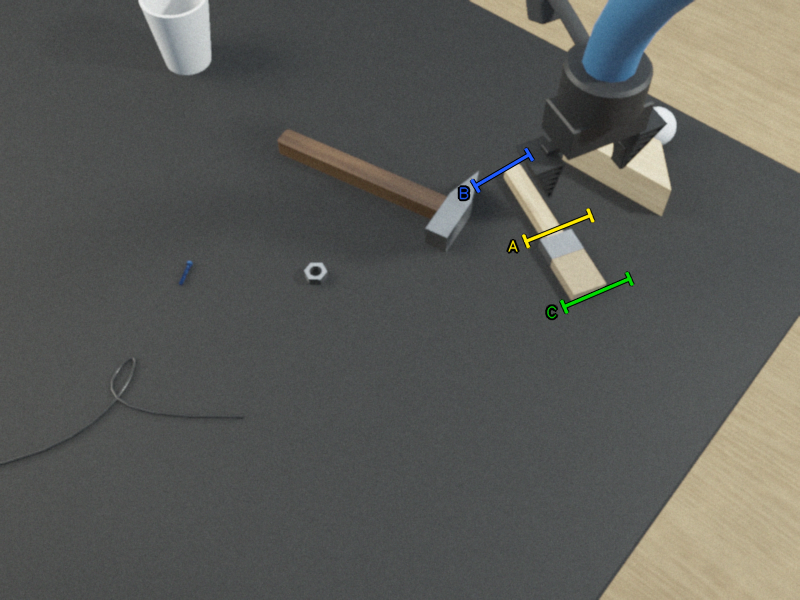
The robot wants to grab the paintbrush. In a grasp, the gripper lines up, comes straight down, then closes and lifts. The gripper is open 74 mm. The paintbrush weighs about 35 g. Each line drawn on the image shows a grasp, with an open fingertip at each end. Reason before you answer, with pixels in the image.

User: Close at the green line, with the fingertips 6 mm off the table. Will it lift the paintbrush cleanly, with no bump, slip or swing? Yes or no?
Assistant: Open fingertips: [564, 306] and [629, 278]
Way in: clear.
The fingers overlap it by 6 mm from their tips.
Width at the pads: 34 mm
Once gripped, the pads press on it head-on.
Weight: about 35 g
Center of mass: [553, 236], 72 mm horizontally from the middle of where it's gripped
The pads can hold that.
Answer: Yes
